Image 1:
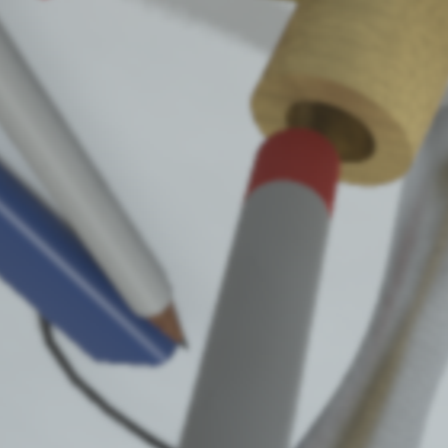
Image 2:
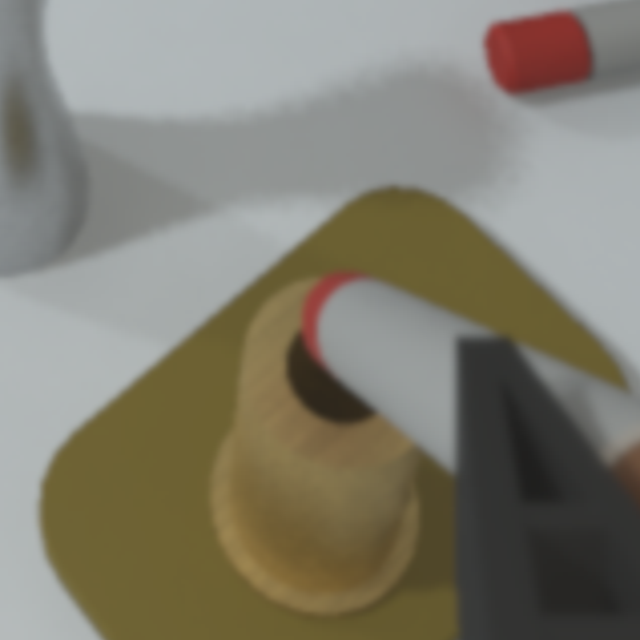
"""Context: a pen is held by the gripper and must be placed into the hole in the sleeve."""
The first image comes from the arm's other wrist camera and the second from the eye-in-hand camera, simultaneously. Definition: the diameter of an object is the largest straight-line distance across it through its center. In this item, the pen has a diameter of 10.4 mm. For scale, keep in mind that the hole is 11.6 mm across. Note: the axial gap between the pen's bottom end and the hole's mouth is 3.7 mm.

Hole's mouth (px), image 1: x=330, y=132
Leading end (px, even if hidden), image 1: x=297, y=162
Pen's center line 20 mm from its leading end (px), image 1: x=276, y=256
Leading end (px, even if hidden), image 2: x=348, y=321
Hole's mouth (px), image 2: x=339, y=369
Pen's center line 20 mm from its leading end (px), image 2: x=381, y=343
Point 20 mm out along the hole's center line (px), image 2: x=357, y=278
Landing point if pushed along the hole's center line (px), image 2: x=345, y=337
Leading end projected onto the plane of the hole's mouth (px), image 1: x=309, y=137
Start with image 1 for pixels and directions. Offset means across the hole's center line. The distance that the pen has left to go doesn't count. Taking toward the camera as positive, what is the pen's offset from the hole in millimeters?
-3.0 mm
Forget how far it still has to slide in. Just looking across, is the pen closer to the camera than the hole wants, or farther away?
farther away
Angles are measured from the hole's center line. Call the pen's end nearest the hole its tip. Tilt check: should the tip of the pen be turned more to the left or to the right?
right
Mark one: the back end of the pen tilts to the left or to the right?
right
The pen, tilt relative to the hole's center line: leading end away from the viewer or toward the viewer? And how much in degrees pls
30 degrees away
